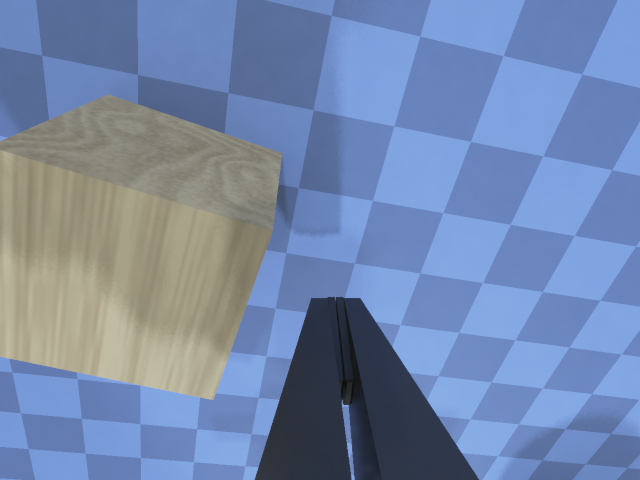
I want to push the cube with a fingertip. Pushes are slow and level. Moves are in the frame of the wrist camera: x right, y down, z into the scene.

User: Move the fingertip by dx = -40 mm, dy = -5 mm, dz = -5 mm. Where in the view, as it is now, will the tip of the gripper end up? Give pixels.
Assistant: (185, 291)

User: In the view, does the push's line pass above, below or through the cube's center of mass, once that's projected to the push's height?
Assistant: Below it

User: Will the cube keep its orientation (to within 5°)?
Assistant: No.
